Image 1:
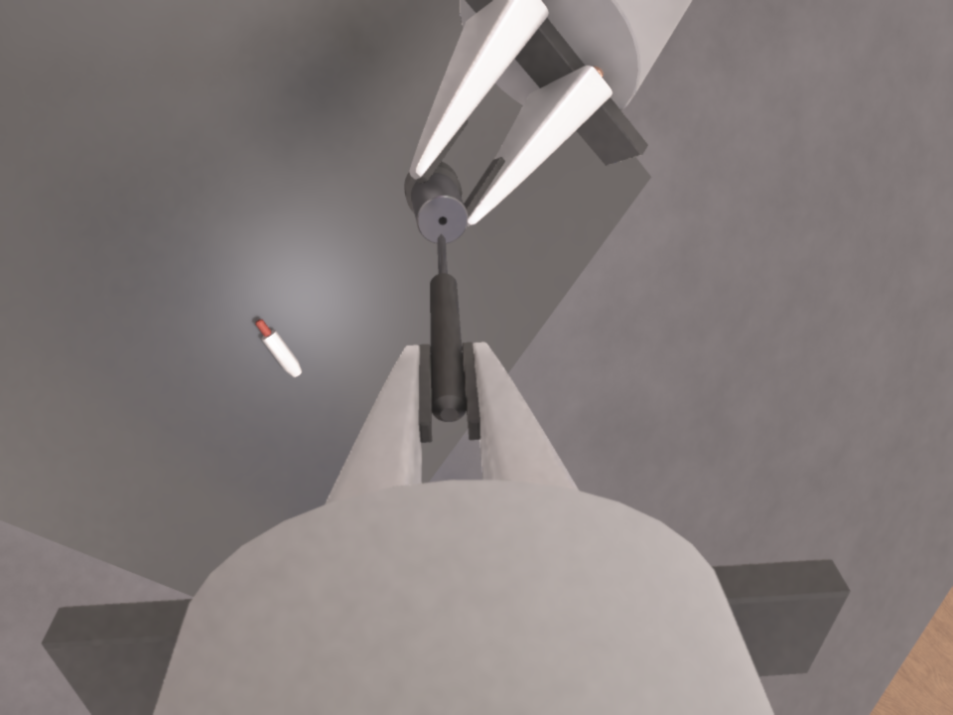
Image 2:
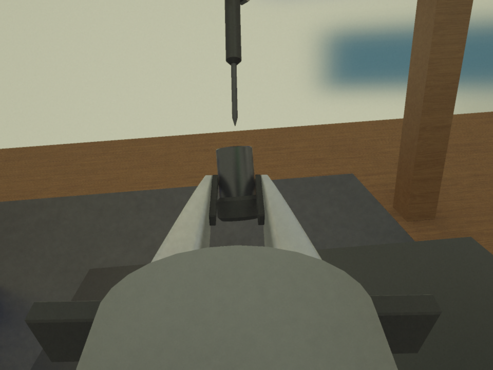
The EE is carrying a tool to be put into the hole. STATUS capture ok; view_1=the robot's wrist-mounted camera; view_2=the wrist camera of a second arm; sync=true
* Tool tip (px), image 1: (441, 234)
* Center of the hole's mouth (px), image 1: (442, 220)
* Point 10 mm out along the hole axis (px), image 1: (447, 234)
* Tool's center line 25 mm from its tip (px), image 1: (442, 275)
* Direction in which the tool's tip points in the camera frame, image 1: [-0.07, -0.59, 0.81]
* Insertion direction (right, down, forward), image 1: [-0.18, -0.56, 0.81]
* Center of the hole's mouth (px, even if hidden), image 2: (233, 148)
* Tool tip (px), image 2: (235, 126)
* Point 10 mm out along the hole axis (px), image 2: (232, 125)
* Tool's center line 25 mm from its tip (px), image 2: (233, 72)
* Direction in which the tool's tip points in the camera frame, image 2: [0.03, 0.99, -0.11]
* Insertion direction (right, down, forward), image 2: [0.08, 1.00, -0.01]
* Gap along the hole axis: 10.0 mm
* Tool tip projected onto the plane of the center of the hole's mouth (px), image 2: (236, 148)
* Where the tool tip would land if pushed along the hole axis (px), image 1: (437, 220)

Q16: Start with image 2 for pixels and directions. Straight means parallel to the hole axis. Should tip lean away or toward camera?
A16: away

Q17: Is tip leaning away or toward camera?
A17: toward

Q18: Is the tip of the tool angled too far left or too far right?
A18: Too far left

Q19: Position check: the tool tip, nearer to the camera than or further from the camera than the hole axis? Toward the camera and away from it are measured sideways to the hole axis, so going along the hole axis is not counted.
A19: Further

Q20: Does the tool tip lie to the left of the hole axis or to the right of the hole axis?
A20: Right

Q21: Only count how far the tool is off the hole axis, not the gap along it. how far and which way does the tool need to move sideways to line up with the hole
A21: 1.3 mm left
